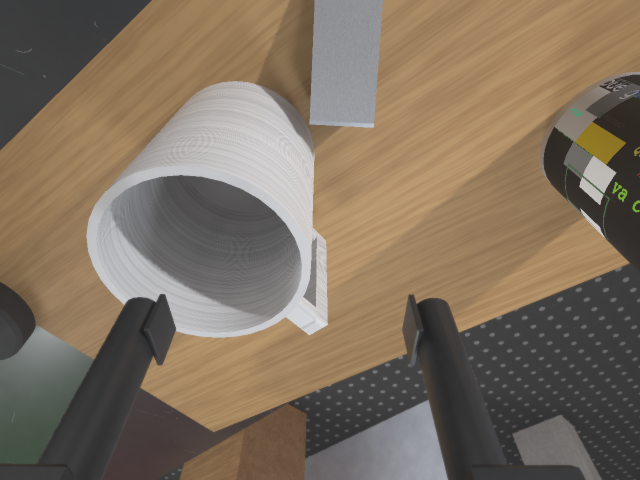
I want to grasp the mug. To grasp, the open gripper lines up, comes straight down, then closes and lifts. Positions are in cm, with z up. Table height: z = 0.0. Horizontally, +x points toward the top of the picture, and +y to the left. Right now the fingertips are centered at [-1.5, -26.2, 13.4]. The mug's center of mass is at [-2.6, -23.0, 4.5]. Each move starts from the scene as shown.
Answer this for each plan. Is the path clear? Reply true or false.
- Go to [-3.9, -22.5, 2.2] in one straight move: false
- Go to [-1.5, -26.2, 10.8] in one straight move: true
